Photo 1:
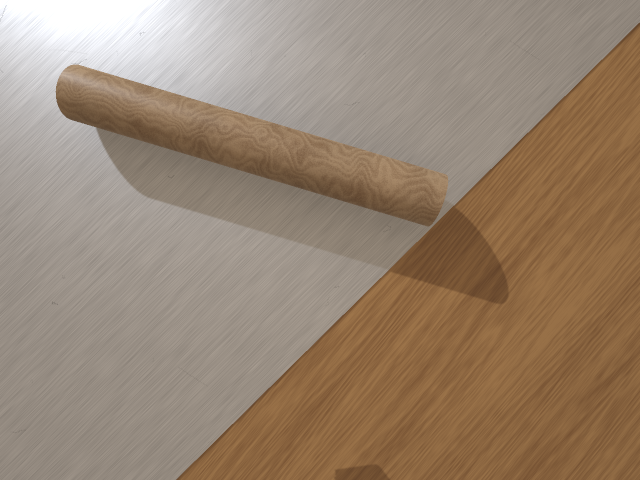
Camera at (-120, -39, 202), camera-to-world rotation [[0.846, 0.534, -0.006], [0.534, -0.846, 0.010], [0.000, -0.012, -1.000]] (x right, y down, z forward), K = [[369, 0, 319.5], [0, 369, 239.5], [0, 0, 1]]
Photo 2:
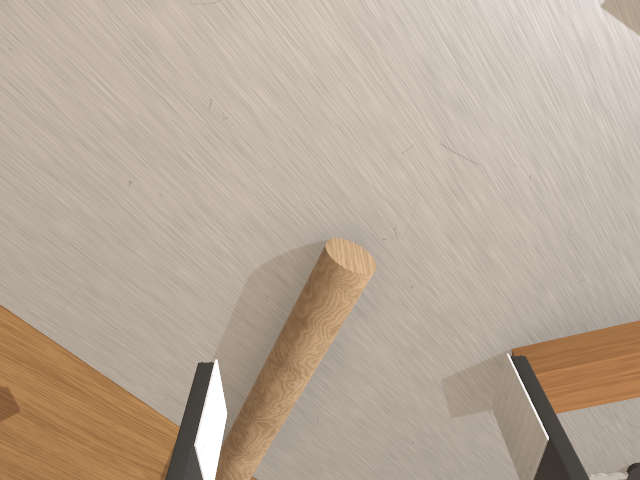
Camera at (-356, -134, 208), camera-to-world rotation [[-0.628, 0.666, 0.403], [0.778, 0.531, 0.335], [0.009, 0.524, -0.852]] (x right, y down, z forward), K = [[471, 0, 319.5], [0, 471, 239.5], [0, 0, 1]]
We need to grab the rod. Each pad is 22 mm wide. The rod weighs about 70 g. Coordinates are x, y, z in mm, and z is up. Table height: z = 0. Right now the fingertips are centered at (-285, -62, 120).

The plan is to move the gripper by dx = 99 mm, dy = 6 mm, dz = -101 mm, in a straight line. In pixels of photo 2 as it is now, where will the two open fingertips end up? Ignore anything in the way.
(163, 342) and (301, 339)

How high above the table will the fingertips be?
19 mm

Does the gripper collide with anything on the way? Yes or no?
Yes
